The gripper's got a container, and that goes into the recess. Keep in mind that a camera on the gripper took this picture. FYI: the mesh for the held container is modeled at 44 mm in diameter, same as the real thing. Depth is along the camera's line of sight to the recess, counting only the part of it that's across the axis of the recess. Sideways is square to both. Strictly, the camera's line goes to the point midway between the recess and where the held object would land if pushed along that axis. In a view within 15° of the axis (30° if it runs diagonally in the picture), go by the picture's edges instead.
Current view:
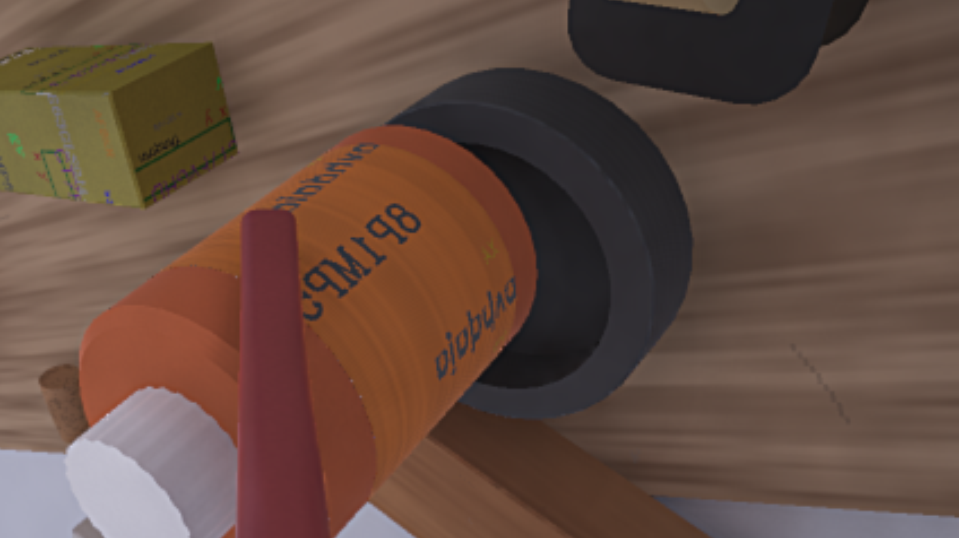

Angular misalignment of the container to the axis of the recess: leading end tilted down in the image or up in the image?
Up
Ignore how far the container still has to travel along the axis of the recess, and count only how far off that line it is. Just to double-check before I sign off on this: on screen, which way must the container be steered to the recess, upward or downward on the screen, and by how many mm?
Downward, 10.1 mm
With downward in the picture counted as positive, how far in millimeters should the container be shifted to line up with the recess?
+10.1 mm
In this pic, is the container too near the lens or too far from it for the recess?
Too far
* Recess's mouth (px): (478, 273)
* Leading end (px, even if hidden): (420, 245)
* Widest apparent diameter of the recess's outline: 273 px
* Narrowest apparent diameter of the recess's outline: 212 px
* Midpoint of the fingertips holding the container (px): (265, 375)
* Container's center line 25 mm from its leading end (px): (338, 318)
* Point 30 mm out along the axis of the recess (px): (380, 360)
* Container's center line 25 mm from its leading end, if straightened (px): (333, 315)
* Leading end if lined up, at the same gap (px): (463, 286)
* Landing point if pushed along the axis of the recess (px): (435, 232)
